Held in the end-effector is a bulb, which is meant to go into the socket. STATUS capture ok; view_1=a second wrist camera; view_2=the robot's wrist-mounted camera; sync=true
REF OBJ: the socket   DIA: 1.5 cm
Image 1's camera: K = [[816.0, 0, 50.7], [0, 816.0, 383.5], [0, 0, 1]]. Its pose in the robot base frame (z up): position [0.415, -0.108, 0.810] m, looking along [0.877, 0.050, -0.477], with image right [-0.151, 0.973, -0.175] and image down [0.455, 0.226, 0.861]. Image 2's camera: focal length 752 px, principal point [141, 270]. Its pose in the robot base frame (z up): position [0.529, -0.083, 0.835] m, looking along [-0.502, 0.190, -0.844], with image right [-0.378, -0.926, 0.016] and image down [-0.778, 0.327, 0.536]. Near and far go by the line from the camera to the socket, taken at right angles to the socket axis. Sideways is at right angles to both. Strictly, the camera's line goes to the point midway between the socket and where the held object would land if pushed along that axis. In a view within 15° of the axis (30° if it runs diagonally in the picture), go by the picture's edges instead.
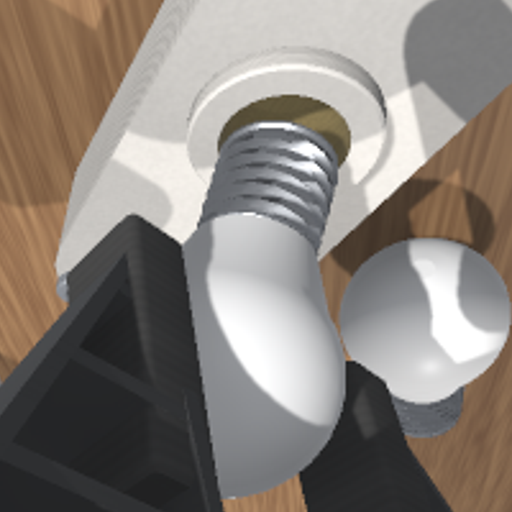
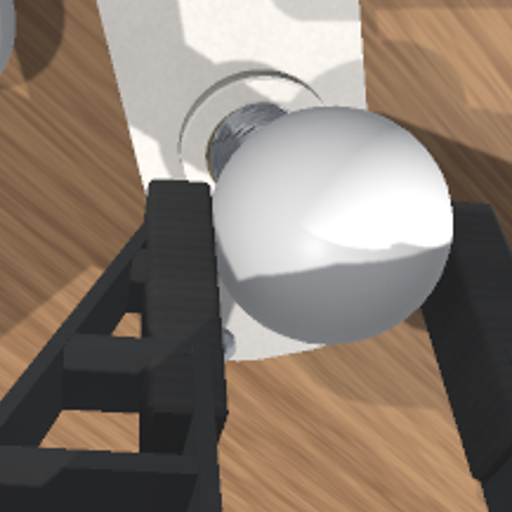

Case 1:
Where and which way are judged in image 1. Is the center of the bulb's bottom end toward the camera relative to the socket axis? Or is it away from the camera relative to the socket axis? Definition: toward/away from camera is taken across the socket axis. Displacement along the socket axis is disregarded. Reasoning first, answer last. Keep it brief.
Image 1: leading end at [279, 160], socket at [282, 146]
Image 2: leading end at [256, 150], socket at [257, 153]
Let g be the gap along the axis, d the offset away from image 1's camera, and s the offset to the right in image 1
s ≈ -0.3 mm
In image 1 it looks 1.6 mm out along the axis: 0.69 g + 0.72 d = 1.6
In image 2 it looks -0.5 mm out along the axis: 0.43 g - 0.85 d + 0.31 s = -0.5
Solving: g = 1.2 mm, d = 1.1 mm
Answer: away

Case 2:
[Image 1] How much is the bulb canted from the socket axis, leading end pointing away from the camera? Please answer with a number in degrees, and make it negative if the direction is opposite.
-2

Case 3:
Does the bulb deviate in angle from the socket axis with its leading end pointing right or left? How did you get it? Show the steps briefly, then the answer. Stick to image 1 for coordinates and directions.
Leading end at [279, 160]
30 mm back along its center line: [217, 381]
If it were straight, that would be at [266, 381]
The difference has a component of 49.9 px left
At about 10.18 px/mm, that's 49.9 / 10.18 = 4.9 mm
Its rear end leans asin(4.9 / 30) = 9° that way, so its leading end points right
Answer: right
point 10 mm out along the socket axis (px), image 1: [279, 211]
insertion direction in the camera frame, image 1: [0.18, -0.86, 0.48]
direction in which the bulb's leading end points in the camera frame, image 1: [0.32, -0.86, 0.40]
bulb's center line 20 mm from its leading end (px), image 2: [298, 196]
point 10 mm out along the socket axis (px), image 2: [269, 184]
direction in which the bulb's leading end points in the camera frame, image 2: [-0.11, -0.41, 0.90]
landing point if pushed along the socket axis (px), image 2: [255, 147]
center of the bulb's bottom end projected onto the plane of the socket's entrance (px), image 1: [279, 153]

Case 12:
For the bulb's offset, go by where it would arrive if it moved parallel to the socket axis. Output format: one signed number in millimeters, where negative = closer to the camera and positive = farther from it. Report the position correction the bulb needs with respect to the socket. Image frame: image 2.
1.1

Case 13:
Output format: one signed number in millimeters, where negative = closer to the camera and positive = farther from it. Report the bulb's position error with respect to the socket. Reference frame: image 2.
-1.1
